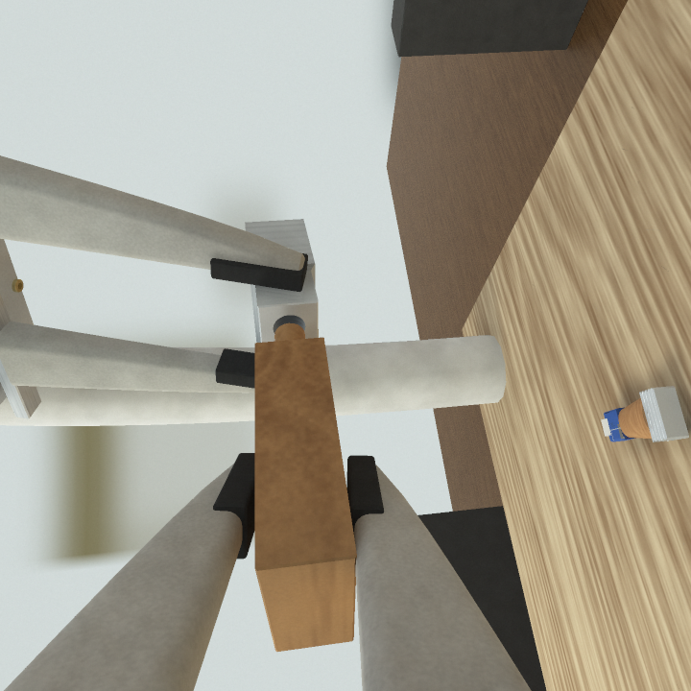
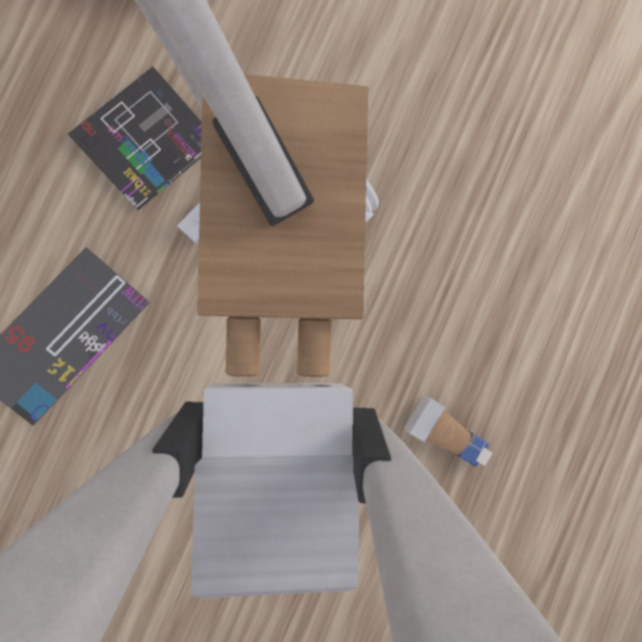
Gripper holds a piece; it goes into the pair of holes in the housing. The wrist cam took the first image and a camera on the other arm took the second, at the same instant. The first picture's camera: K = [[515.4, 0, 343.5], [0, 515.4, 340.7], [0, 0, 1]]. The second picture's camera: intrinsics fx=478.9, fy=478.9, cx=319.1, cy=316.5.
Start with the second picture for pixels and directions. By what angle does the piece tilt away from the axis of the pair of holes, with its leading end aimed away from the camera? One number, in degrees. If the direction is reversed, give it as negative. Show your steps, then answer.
If it were straight, the piece would be seen about 86° from end-on
It's seen about 83° from end-on
Its back end leans 86 - 83 = 3° closer to the camera, so its leading end points farther from the camera
So: 3
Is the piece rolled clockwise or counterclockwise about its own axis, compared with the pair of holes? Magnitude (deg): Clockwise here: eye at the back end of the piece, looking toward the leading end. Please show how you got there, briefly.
Across its leading end, its midline runs from (225, 375) to (329, 375)
Matched to the pair of holes, that would run from (225, 374) to (329, 375)
So it's rolled about 2° counterclockwise
So: counterclockwise, 2°
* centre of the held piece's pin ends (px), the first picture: (291, 356)
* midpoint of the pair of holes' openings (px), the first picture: (290, 351)
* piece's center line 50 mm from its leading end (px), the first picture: (303, 503)
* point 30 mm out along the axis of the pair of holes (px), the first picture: (302, 426)
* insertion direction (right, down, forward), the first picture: [-0.18, -0.65, 0.74]
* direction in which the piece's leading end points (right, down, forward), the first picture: [-0.13, -0.66, 0.74]
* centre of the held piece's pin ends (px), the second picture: (278, 375)
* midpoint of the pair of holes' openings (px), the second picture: (278, 385)
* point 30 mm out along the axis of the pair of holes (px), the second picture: (280, 271)
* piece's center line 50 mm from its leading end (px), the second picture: (282, 184)
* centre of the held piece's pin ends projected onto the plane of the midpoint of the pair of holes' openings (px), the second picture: (278, 385)
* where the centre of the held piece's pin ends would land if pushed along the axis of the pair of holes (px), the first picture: (290, 350)
